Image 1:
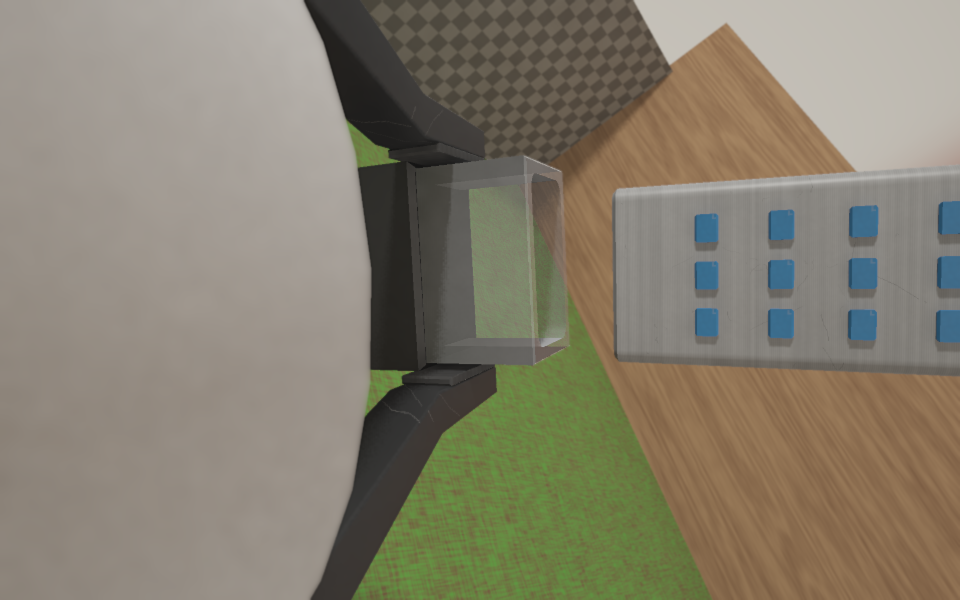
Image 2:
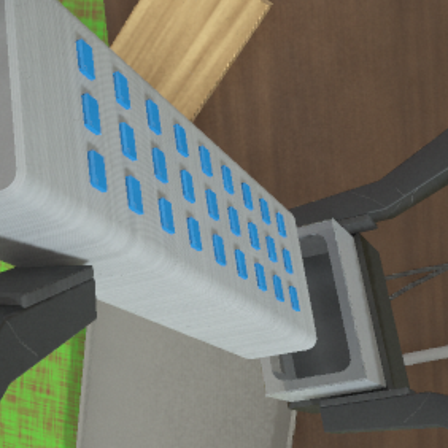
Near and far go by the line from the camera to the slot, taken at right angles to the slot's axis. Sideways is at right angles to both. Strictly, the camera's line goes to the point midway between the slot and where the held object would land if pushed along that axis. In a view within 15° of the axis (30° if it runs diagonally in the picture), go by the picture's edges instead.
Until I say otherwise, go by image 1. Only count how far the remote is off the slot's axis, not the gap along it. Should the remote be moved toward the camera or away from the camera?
toward the camera
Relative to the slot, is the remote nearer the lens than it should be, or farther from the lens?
Farther
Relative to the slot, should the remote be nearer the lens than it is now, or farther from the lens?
Nearer
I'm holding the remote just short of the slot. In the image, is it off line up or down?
down
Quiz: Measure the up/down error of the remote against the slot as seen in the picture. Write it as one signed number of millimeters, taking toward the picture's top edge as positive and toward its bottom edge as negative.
-4 mm
